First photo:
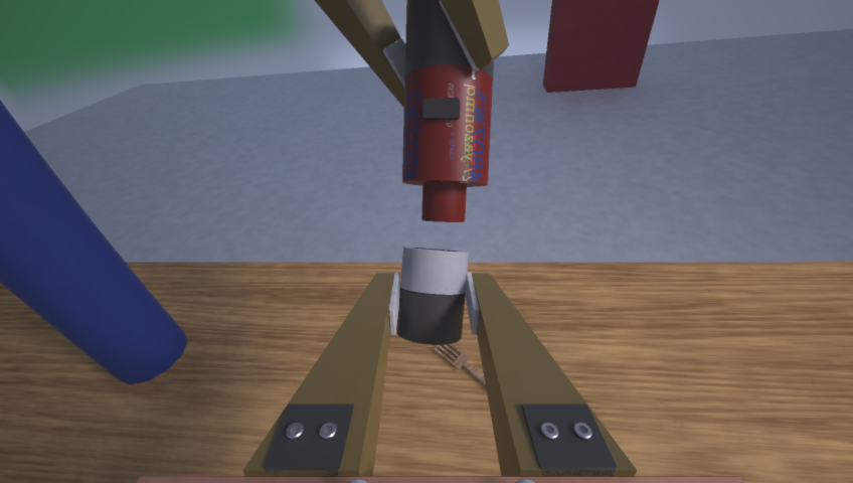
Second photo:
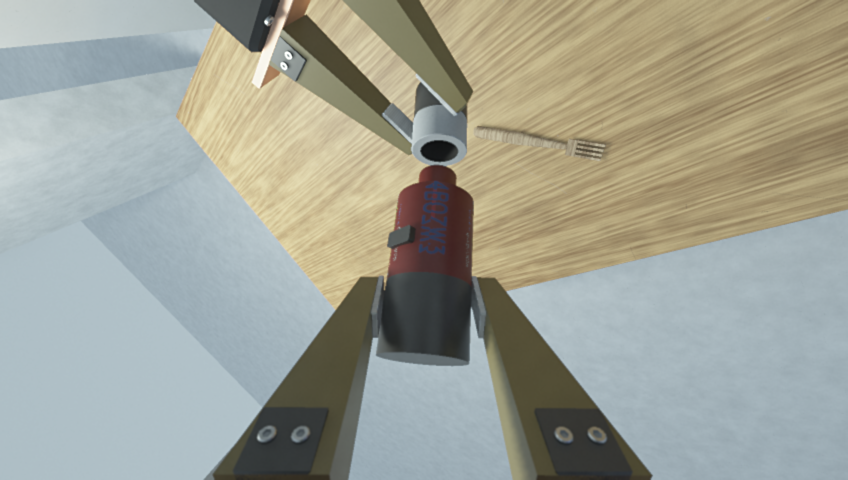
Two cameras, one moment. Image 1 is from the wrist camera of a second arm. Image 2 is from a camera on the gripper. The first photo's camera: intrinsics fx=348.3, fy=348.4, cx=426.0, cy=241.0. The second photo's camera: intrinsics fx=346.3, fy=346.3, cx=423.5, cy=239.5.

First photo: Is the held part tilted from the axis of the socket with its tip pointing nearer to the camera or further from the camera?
Further
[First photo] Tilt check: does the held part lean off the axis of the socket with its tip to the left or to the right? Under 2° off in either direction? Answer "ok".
Right
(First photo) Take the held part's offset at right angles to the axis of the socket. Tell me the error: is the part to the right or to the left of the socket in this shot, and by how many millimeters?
To the right, 2.4 millimeters
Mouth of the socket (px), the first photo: (435, 249)
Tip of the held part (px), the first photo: (443, 221)
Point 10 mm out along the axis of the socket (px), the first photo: (437, 228)
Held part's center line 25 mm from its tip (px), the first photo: (445, 168)
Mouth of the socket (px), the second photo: (439, 151)
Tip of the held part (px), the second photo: (437, 175)
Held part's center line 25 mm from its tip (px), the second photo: (434, 215)
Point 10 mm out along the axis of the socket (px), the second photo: (438, 167)
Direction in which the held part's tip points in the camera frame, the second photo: [0.09, -0.90, 0.43]
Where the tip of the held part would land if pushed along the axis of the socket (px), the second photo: (438, 154)
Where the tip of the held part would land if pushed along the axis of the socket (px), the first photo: (440, 249)
